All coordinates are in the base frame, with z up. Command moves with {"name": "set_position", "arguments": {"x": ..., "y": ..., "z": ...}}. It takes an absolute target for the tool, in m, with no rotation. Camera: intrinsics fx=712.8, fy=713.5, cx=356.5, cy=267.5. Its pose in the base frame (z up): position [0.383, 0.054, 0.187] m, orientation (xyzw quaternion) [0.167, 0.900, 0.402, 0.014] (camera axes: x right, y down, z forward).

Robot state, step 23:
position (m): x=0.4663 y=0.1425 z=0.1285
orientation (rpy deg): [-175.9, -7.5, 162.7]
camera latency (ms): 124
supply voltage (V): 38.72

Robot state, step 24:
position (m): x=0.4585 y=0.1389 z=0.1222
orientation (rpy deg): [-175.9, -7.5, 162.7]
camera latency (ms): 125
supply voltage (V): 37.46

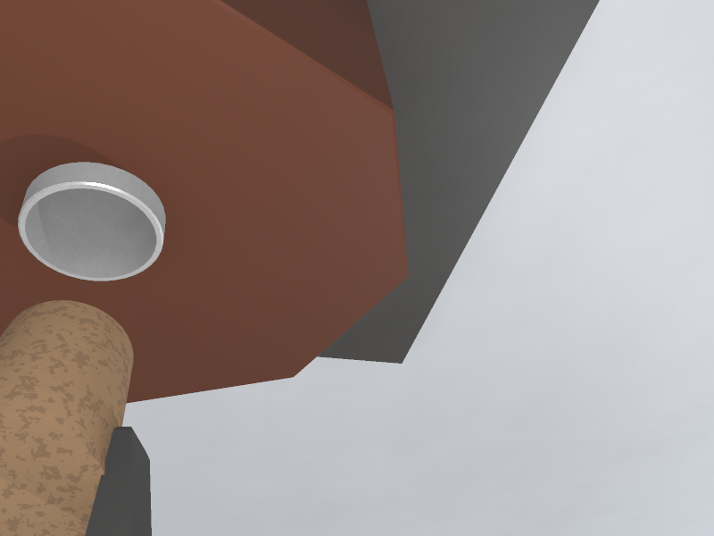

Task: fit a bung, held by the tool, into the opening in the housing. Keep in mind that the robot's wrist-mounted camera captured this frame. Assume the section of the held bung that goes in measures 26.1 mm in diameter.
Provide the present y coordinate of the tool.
0.1389
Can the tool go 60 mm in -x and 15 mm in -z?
{"name": "set_position", "arguments": {"x": 0.3985, "y": 0.1389, "z": 0.1072}}
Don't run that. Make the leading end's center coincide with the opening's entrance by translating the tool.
{"name": "set_position", "arguments": {"x": 0.4554, "y": 0.1351, "z": 0.0941}}
